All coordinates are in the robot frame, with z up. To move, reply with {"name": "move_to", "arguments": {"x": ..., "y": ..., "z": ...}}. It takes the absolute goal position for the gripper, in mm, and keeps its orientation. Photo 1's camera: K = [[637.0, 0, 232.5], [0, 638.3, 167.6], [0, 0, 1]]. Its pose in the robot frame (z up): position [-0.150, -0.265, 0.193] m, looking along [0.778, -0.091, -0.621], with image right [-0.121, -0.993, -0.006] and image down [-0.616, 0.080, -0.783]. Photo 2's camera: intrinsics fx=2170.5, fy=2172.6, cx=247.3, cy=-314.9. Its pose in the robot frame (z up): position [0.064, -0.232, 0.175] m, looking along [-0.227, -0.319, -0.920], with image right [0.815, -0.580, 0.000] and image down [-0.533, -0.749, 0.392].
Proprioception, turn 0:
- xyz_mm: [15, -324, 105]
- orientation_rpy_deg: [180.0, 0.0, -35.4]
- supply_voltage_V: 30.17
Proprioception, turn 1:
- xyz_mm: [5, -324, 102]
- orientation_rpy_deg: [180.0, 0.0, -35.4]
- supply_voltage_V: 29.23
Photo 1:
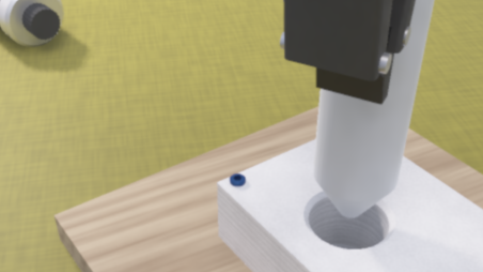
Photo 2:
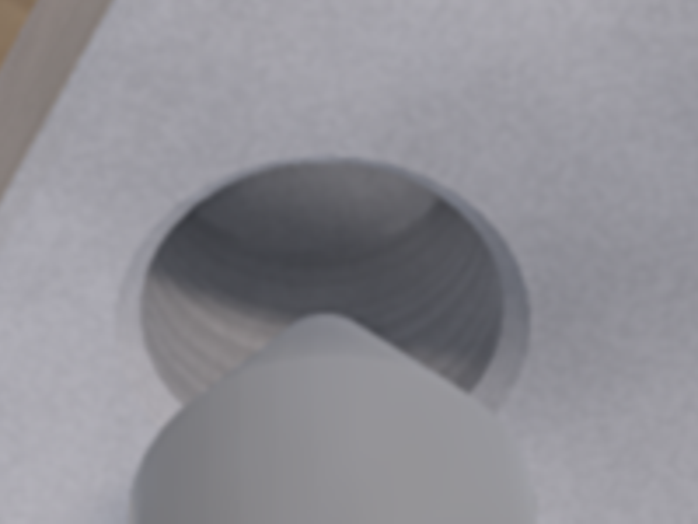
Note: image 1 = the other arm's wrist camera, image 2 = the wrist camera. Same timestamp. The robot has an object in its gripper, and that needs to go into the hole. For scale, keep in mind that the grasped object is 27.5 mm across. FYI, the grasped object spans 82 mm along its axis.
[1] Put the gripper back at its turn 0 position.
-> {"name": "move_to", "arguments": {"x": 15, "y": -324, "z": 105}}
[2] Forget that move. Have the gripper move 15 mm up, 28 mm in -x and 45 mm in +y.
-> {"name": "move_to", "arguments": {"x": -23, "y": -279, "z": 117}}
